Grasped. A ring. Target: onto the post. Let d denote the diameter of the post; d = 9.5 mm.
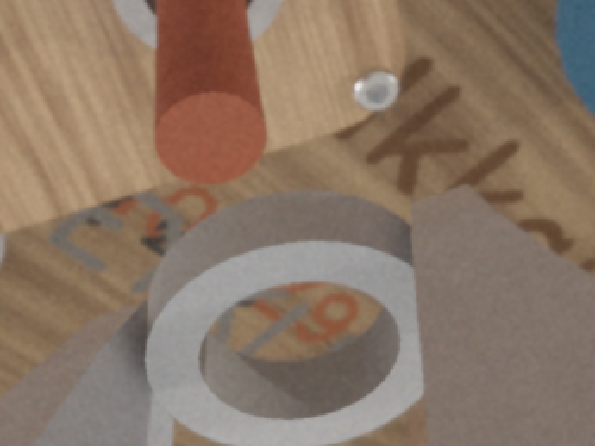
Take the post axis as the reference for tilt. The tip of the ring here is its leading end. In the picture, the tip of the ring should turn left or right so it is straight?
left

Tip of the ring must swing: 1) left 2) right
1

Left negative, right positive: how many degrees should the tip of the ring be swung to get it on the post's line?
-2°

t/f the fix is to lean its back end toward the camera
true

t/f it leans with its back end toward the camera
false

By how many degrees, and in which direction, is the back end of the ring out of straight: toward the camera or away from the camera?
3°, away from the camera

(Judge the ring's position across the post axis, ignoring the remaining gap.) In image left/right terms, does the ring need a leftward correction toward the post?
Yes
